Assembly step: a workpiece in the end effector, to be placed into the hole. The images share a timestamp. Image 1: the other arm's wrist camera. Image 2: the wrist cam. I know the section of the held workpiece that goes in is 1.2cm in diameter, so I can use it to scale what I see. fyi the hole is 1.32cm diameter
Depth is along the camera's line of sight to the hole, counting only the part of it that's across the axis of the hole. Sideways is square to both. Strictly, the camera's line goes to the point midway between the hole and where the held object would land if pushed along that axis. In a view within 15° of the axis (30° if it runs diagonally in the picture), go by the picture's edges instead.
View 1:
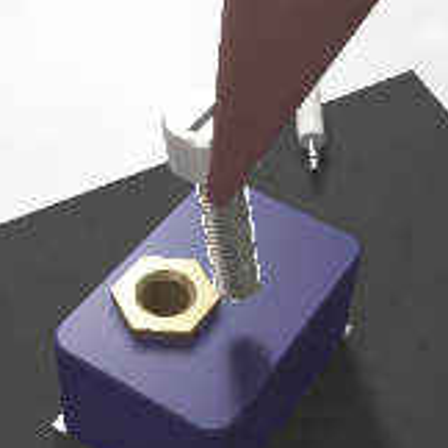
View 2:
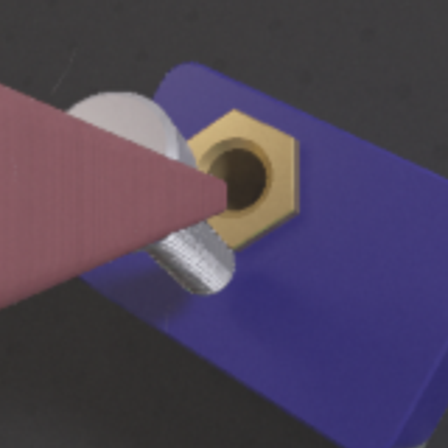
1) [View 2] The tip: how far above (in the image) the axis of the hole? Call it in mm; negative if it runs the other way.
-18
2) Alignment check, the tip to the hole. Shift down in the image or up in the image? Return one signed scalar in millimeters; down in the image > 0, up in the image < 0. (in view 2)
-18
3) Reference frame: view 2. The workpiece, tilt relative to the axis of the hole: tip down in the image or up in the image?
down
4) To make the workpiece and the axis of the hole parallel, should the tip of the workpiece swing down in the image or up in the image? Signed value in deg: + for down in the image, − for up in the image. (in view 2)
-11
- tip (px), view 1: (238, 287)
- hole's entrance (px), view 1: (165, 292)
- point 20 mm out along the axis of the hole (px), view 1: (166, 240)
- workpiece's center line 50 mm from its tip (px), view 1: (212, 128)
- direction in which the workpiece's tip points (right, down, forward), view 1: [0.11, 0.77, 0.63]
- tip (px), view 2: (206, 266)
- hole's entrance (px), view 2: (232, 177)
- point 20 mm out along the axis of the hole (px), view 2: (195, 156)
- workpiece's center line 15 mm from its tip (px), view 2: (182, 242)
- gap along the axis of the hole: 7 mm
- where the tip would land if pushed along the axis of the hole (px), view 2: (219, 271)
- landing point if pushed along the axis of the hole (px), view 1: (236, 305)
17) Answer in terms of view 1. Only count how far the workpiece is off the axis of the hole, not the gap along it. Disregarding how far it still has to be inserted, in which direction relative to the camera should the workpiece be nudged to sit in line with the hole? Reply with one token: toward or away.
away
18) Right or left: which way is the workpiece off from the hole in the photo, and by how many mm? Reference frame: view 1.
Right, 19 mm
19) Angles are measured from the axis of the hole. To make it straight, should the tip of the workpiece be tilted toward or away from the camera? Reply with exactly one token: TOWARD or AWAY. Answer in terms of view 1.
AWAY
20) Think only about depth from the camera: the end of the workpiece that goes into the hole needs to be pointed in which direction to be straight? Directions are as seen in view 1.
Away from the camera
